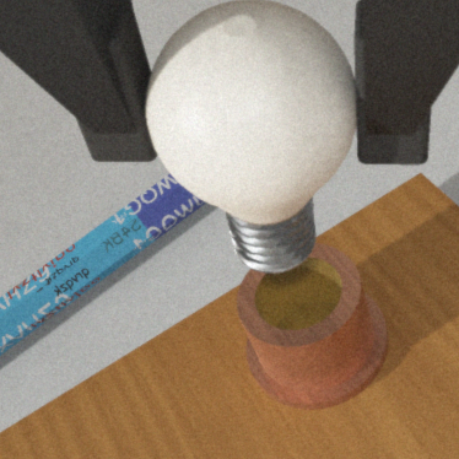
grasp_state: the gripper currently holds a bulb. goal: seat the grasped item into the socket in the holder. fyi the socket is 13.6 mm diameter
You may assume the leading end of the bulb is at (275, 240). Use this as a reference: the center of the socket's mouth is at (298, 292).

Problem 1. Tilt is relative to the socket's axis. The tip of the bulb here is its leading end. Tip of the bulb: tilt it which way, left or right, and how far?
7° to the right
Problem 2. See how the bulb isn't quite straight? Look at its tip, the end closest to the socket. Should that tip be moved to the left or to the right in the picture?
Right
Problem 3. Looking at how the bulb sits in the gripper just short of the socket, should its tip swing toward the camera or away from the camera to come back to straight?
Its tip should swing 7° toward the camera.
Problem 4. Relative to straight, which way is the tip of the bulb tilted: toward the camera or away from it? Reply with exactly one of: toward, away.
away
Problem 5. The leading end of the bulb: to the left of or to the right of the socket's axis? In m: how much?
left, 0.0005 m
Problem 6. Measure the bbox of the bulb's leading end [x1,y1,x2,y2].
[234, 208, 315, 274]
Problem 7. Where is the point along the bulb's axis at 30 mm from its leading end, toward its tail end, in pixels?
(249, 86)
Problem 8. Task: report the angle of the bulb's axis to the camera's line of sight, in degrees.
36°
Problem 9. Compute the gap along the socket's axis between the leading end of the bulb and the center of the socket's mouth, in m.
0.0125 m
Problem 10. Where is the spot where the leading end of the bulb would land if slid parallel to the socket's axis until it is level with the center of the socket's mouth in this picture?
(294, 292)
